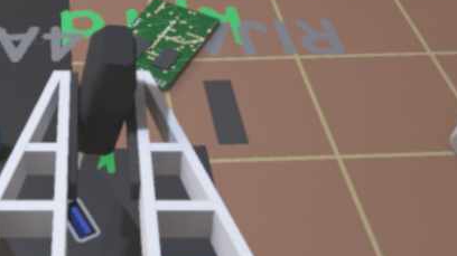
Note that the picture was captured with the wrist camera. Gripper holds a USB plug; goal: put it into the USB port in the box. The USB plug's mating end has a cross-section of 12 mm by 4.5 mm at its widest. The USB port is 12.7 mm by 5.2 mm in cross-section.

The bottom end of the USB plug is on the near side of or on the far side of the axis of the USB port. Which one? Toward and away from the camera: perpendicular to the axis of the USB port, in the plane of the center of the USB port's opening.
Far side
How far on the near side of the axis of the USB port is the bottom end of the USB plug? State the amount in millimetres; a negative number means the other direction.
-2
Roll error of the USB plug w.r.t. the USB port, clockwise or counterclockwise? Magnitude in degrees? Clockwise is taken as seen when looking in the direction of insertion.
27 degrees clockwise
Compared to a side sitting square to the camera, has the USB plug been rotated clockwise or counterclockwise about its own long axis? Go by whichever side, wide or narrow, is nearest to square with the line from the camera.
Counterclockwise
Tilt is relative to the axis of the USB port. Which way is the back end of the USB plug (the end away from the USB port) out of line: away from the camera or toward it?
Toward it
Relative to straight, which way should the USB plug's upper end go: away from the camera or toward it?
Its upper end should go away from the camera.
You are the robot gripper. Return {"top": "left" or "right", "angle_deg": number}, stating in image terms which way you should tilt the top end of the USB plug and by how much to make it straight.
{"top": "left", "angle_deg": 7}
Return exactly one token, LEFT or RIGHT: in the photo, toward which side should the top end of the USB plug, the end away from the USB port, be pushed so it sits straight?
LEFT
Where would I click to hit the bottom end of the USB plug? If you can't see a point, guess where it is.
(87, 150)
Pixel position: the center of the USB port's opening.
(78, 219)
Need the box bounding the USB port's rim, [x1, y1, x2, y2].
[59, 199, 97, 240]
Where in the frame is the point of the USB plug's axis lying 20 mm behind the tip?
(99, 109)
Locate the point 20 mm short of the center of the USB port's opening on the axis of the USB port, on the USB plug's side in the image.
(77, 169)
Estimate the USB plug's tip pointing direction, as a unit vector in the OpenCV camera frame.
[-0.13, 0.51, 0.85]
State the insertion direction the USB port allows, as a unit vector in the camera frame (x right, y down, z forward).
[0.00, 0.73, 0.68]
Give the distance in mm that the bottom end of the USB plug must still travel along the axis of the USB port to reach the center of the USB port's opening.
25 mm
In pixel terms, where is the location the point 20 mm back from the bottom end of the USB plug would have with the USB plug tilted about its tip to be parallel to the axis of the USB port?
(87, 89)
